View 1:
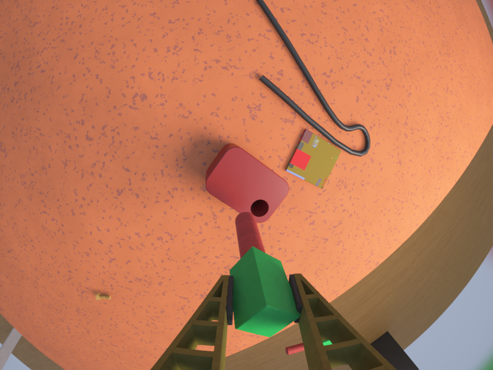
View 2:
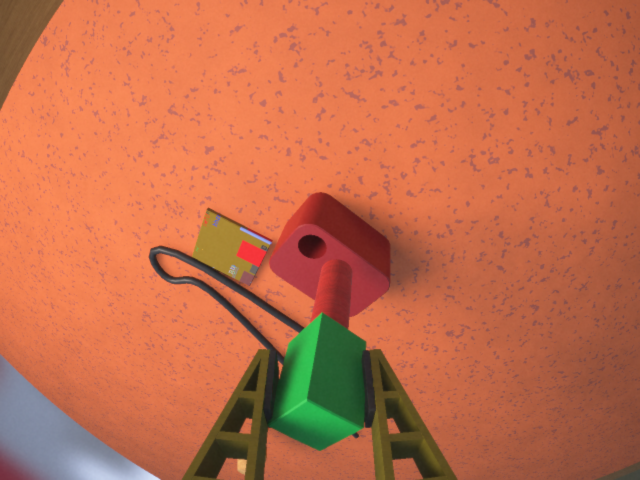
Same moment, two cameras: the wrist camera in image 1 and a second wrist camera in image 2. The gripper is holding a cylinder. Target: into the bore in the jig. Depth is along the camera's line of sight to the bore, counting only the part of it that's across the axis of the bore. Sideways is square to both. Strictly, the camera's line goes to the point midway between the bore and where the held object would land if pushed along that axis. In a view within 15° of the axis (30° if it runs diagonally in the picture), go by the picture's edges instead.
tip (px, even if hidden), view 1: [244, 219]
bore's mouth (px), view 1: [259, 208]
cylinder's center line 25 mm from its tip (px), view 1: [248, 237]
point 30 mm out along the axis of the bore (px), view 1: [268, 221]
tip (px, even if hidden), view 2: [337, 270]
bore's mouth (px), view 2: [312, 246]
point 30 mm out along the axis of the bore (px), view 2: [301, 279]
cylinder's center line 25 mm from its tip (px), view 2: [333, 298]
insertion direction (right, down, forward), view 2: [0.16, -0.53, 0.83]
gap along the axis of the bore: 2.1 cm
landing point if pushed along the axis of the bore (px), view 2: [341, 248]
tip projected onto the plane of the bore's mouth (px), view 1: [241, 210]

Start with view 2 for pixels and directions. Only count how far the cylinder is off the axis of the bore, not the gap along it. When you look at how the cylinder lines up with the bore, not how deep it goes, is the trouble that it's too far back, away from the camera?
No

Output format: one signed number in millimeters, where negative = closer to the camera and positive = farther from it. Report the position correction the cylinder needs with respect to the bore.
4

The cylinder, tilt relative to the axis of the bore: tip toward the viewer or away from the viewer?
away

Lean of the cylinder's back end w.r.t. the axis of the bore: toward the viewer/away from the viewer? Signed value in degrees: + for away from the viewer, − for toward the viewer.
-7

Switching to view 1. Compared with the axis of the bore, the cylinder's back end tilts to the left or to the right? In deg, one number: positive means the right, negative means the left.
-6
